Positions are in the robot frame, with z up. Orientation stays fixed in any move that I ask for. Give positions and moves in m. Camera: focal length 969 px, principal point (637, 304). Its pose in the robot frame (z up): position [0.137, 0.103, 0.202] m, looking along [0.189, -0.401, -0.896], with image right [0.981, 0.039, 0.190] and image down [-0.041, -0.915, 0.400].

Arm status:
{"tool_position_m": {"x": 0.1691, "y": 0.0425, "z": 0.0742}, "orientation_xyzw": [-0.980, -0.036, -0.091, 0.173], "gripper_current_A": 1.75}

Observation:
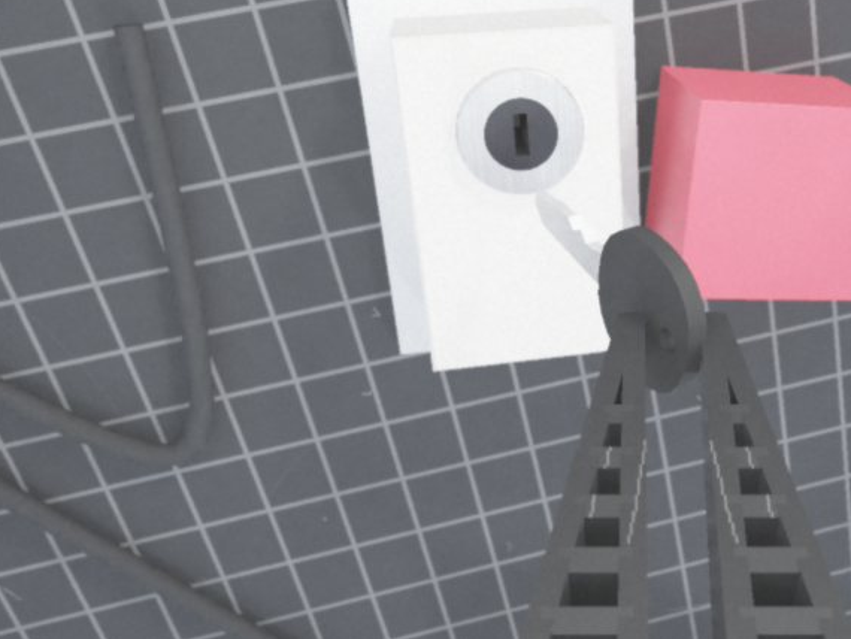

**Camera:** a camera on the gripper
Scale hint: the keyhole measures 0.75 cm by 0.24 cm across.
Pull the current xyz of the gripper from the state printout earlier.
{"x": 0.1691, "y": 0.0425, "z": 0.0742}
